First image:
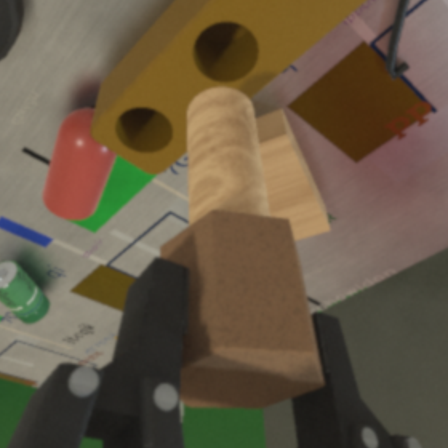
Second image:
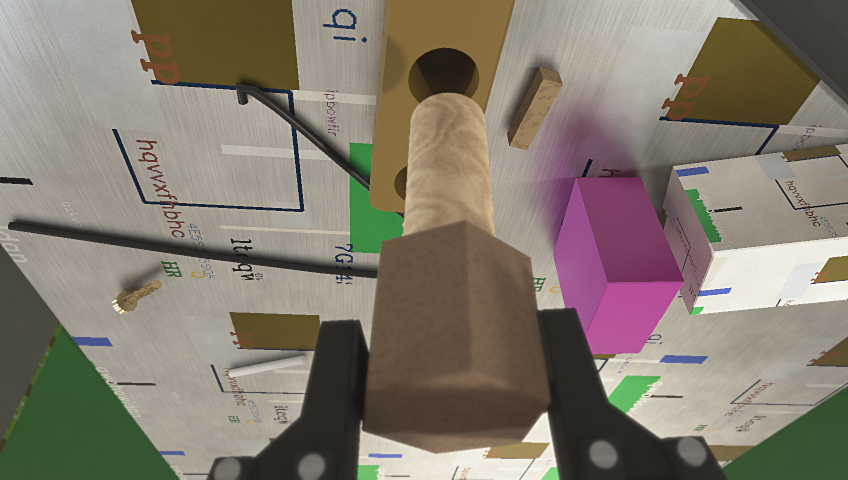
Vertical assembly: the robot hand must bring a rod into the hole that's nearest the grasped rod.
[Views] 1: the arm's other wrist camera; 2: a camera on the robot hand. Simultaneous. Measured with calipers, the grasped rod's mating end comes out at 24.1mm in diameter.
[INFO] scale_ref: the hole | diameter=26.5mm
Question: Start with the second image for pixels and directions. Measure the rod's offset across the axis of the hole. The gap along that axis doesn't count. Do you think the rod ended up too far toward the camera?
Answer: Yes
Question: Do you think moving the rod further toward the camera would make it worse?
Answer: Yes
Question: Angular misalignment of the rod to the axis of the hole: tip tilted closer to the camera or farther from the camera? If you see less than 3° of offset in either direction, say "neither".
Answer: neither
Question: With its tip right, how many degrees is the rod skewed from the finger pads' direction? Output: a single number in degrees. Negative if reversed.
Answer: +2
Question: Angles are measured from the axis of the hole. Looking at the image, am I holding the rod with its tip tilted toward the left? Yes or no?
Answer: No
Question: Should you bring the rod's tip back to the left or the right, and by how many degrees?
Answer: The left, 2°
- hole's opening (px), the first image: (225, 53)
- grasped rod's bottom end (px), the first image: (220, 115)
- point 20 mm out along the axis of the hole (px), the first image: (227, 81)
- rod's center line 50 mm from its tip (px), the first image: (229, 223)
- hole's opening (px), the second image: (443, 80)
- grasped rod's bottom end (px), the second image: (447, 125)
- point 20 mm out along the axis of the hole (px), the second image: (446, 113)
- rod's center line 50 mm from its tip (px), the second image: (449, 242)
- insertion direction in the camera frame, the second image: [-0.02, -0.76, 0.65]
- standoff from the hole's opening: 34.2 mm
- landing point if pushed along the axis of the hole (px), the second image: (443, 67)
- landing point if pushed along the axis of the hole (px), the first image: (218, 64)
